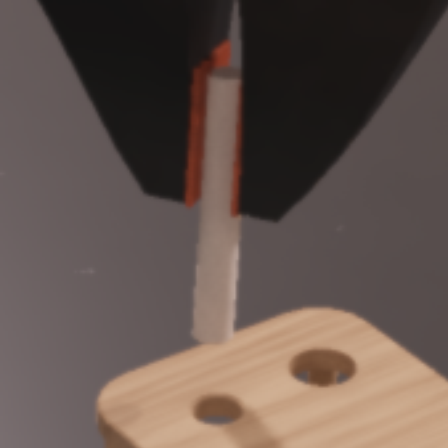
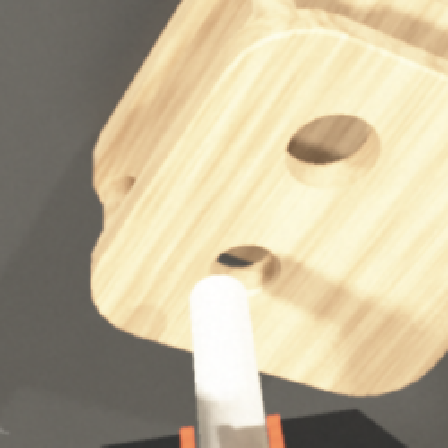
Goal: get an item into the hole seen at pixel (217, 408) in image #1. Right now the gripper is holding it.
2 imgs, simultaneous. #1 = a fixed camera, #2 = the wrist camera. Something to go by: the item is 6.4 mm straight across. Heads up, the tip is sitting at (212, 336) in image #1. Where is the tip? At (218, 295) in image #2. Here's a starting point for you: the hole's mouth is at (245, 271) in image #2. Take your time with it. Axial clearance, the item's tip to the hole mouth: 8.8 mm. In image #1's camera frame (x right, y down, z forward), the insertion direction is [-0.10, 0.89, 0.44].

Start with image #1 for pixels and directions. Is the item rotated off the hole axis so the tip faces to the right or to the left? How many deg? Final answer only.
Left, 2 degrees
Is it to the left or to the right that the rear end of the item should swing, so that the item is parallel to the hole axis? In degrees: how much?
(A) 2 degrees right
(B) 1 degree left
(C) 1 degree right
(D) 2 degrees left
D
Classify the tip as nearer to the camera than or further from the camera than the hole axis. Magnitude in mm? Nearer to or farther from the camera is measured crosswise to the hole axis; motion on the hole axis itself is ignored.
Further, 7.6 mm
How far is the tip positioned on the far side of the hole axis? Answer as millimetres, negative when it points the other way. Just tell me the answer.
7.6
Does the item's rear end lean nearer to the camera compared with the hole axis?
No
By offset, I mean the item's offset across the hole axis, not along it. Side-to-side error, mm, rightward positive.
-1.0 mm
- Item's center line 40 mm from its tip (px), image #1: (227, 107)
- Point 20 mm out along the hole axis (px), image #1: (220, 303)
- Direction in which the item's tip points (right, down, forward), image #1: [-0.12, 0.94, 0.33]
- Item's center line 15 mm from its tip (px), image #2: (230, 408)
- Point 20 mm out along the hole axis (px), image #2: (268, 421)
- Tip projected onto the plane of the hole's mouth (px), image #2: (211, 236)
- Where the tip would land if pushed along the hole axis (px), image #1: (211, 382)
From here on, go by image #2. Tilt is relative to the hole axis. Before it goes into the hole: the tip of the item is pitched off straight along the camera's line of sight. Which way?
Away from the lens
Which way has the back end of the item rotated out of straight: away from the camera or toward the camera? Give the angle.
Toward the camera, 7°
